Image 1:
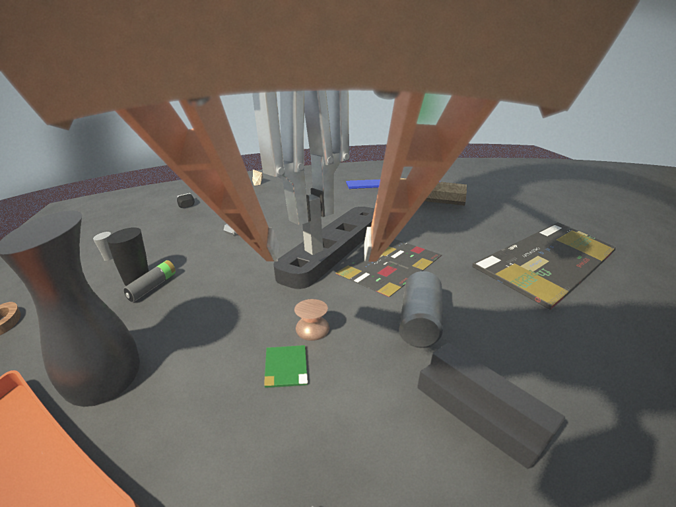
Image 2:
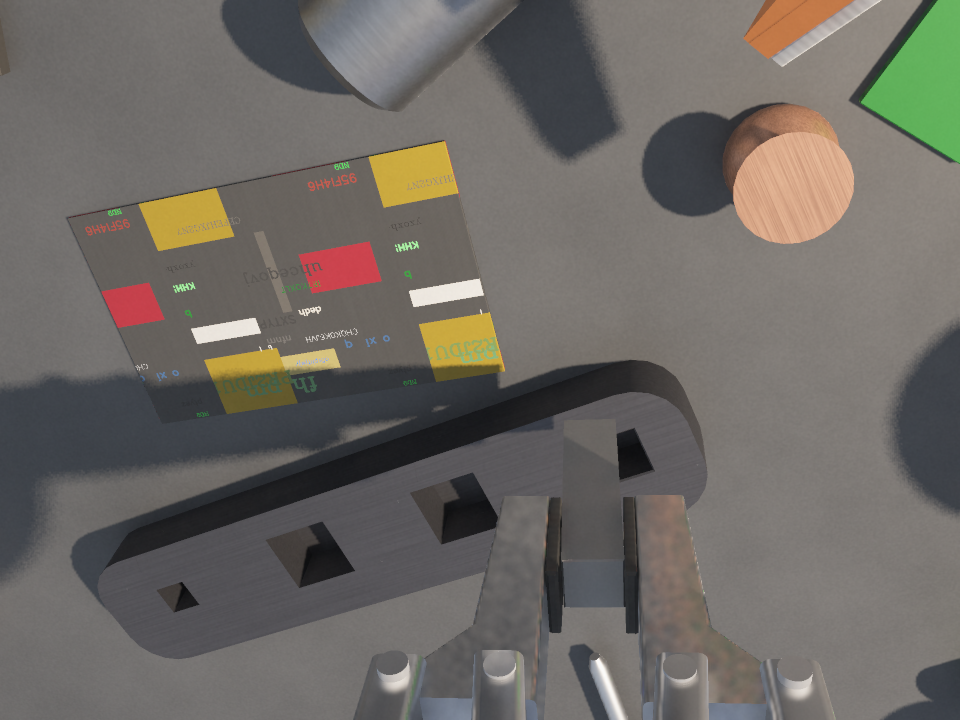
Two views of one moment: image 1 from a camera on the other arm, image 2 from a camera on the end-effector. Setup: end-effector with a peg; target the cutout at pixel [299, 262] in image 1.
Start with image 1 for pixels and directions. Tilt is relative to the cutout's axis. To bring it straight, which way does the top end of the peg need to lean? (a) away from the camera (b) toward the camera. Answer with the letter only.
a
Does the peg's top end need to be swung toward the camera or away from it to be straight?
The top end needs to be swung away from the camera.
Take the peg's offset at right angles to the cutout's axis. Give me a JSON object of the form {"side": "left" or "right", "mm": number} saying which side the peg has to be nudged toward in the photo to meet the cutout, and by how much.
{"side": "left", "mm": 12}
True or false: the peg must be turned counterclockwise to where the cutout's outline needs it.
True
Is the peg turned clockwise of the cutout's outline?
Yes.
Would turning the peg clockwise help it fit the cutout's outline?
No.
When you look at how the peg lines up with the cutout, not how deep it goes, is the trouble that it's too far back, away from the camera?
No
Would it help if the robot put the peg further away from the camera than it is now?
Yes
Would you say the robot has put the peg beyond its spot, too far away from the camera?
No
